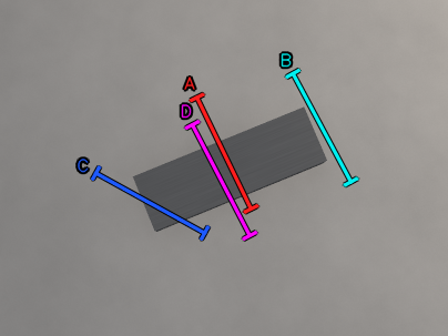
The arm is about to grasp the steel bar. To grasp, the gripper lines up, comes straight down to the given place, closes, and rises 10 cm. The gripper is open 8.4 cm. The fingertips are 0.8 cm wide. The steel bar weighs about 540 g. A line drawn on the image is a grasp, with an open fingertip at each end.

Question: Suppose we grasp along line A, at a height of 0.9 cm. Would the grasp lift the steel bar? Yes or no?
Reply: Yes
